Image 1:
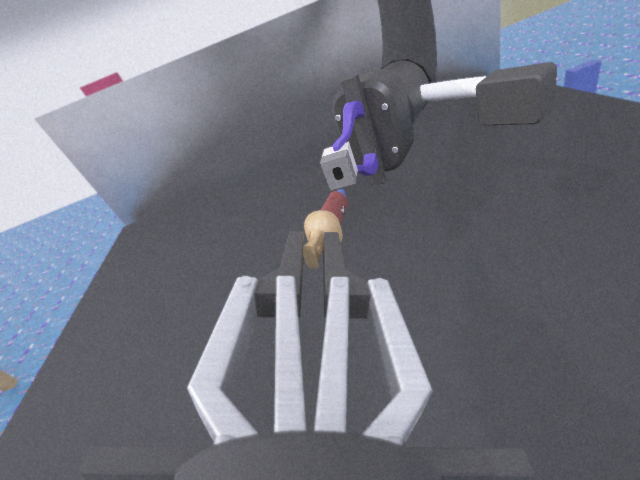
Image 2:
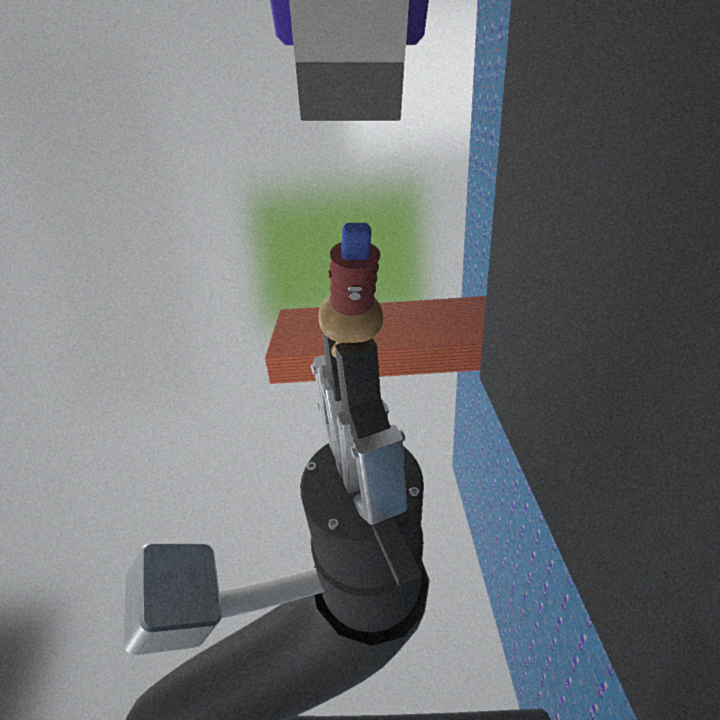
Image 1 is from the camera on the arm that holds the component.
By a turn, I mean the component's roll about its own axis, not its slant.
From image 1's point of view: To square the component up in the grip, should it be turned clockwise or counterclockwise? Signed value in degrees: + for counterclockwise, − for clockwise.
-17.0
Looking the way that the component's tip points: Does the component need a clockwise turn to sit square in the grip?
yes
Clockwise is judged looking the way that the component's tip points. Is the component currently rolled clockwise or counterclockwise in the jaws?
counterclockwise
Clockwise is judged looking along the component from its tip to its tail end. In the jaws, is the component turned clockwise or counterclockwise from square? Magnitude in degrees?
17.0° clockwise
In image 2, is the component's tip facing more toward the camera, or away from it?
toward
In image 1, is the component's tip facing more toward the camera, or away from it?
away
